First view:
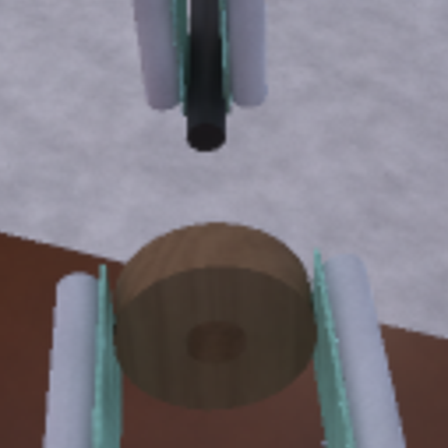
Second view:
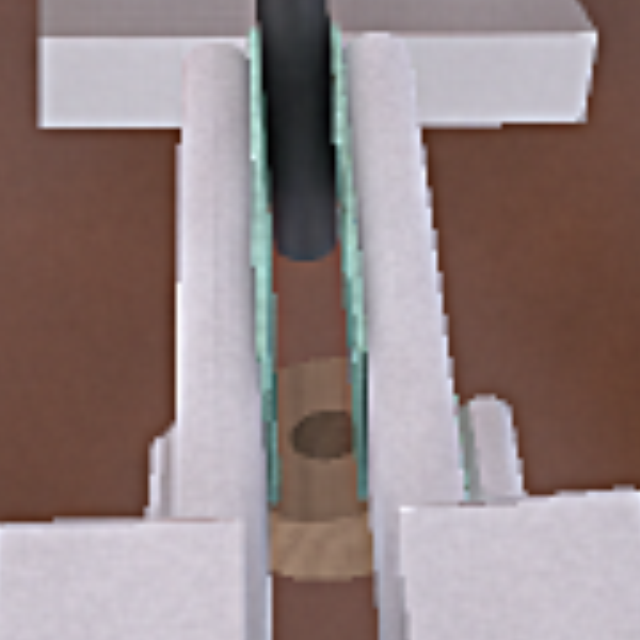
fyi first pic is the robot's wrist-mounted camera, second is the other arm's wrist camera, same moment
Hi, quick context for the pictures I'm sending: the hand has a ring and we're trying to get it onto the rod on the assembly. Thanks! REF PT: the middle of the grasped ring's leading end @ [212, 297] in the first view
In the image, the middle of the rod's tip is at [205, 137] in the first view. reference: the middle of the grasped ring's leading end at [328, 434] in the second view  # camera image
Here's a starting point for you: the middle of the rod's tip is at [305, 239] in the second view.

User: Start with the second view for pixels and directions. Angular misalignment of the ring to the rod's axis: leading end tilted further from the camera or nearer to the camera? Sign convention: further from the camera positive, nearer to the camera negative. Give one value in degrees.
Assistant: +9
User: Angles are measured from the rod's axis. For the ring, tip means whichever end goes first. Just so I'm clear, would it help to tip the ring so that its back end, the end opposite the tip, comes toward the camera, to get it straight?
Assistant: No
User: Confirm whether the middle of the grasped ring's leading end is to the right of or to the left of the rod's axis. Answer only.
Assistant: right
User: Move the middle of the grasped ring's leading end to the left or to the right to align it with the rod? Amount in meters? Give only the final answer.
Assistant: left, 0.0014 m
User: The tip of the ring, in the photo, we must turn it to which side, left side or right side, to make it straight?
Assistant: right
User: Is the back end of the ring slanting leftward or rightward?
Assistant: It slants rightward.
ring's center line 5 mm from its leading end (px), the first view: [214, 320]
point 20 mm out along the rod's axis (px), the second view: [312, 368]
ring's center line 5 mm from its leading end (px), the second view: [332, 465]
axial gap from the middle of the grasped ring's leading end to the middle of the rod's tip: 0.0330 m
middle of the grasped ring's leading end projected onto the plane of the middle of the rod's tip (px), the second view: [319, 231]
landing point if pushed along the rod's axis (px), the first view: [214, 142]
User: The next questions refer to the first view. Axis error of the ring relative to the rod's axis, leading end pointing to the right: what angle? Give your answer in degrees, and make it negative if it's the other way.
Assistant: -3
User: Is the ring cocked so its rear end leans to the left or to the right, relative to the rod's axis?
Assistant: right
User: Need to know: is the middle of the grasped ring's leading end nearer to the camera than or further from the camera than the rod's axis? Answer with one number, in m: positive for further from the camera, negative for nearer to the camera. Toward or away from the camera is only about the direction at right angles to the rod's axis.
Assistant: +0.0010
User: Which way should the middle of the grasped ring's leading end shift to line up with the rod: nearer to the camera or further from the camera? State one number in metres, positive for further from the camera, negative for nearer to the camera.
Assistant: -0.0010
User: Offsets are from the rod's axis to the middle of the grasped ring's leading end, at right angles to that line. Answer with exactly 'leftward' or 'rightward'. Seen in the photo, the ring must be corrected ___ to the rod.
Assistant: leftward
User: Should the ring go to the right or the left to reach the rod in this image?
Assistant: The left
